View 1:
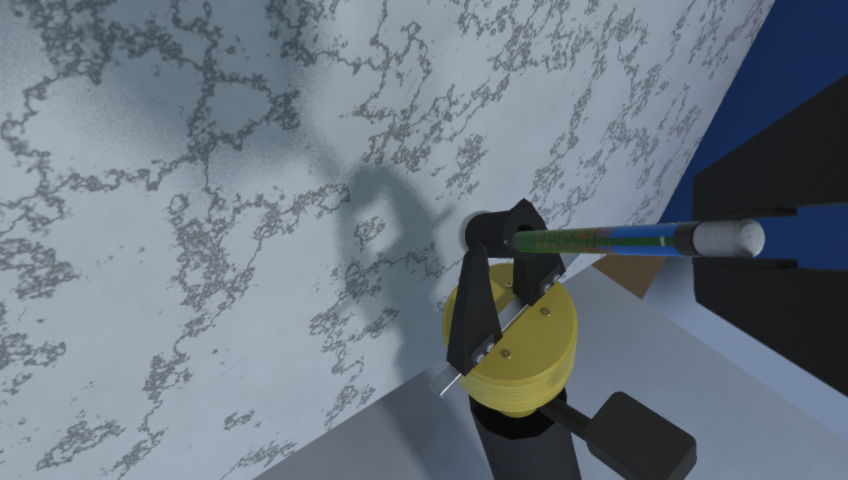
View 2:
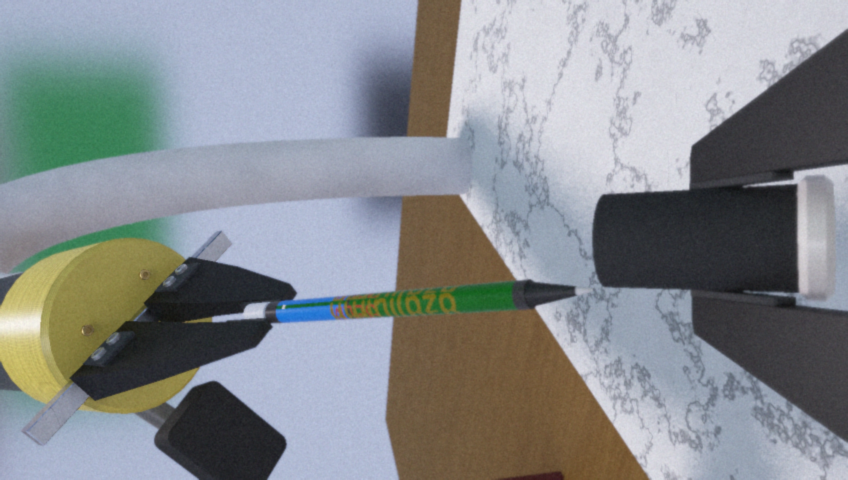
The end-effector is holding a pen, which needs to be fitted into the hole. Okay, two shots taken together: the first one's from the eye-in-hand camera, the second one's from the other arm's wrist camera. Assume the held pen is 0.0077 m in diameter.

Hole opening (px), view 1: (525,233)
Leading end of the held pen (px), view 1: (505,241)
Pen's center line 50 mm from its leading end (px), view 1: (561,241)
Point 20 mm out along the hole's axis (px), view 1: (552,232)
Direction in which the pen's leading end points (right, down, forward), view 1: [-0.24, 0.01, 0.97]
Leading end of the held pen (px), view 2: (593,289)
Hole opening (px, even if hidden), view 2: (606,240)
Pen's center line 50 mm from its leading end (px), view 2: (425,301)
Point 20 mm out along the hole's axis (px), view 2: (523,241)
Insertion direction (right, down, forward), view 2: [0.84, -0.01, -0.54]
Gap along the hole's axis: 4.5 mm
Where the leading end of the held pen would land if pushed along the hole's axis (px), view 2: (613,290)
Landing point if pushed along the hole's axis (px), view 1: (499,242)

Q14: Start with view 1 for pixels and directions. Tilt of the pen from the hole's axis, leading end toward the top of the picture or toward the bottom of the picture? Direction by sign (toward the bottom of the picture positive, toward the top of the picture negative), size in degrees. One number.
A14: -0.2

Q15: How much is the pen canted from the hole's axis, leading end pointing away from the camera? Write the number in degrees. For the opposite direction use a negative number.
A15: 7.6

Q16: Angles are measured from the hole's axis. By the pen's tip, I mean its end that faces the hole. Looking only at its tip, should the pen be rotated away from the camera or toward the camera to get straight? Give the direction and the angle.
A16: Toward the camera, 7.6°

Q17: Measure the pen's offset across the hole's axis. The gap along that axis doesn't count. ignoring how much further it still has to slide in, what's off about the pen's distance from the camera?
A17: it's too close
